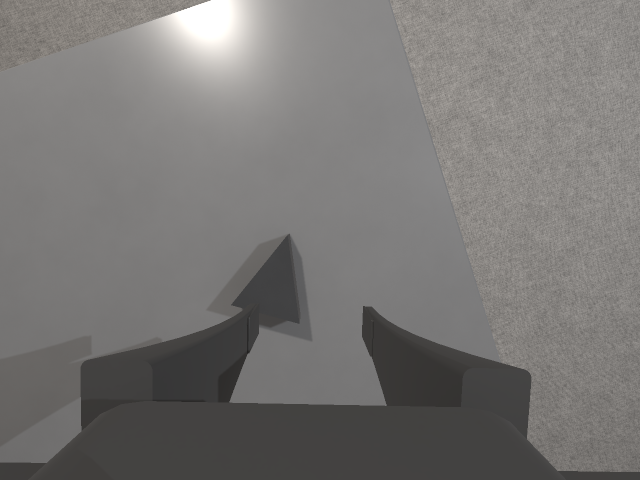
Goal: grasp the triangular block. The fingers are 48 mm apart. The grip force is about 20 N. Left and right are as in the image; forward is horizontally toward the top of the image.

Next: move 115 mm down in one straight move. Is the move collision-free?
No.

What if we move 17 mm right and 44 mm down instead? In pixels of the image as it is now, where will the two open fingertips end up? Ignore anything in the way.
(299, 295) and (379, 297)

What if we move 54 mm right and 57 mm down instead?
(357, 290) and (431, 292)

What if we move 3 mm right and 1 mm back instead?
(265, 320) and (368, 322)

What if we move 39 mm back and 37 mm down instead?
(270, 363) and (352, 365)
